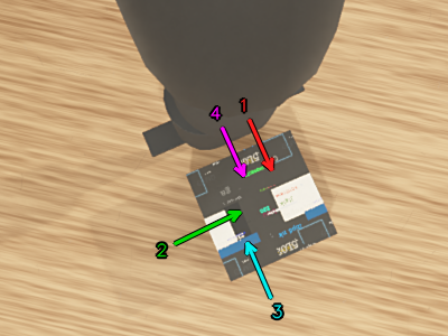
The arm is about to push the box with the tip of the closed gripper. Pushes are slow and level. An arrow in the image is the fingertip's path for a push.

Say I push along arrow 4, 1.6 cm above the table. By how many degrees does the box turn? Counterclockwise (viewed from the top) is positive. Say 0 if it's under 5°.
0
